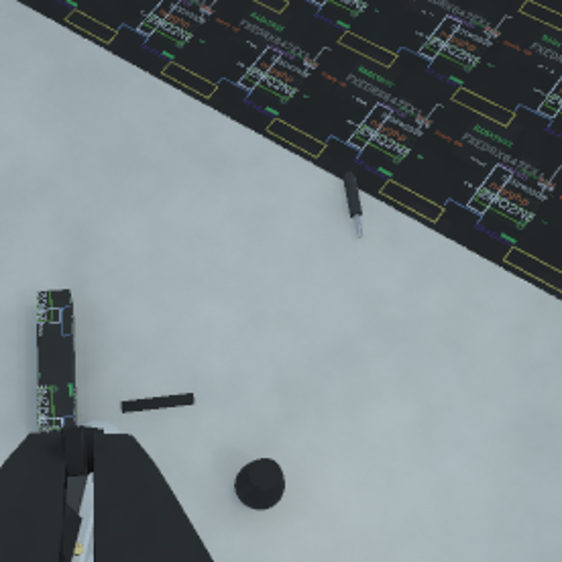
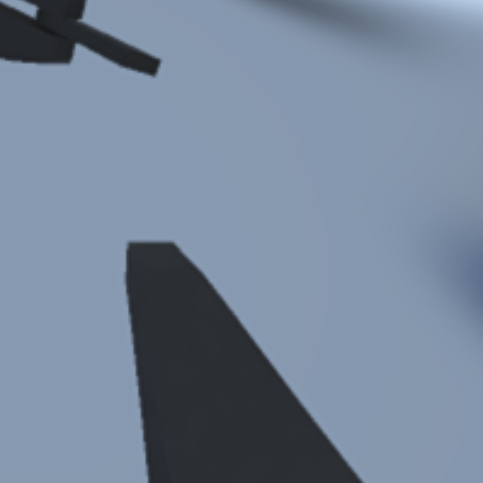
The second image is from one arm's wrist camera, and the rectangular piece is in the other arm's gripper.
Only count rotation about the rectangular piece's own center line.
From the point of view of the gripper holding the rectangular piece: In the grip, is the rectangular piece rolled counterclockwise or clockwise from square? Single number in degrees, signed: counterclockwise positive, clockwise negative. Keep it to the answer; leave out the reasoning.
7.4

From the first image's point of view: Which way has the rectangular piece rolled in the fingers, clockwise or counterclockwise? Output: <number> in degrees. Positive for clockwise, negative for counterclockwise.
-7.4

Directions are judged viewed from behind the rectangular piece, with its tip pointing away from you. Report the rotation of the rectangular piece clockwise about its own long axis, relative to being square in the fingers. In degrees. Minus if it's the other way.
-7.4
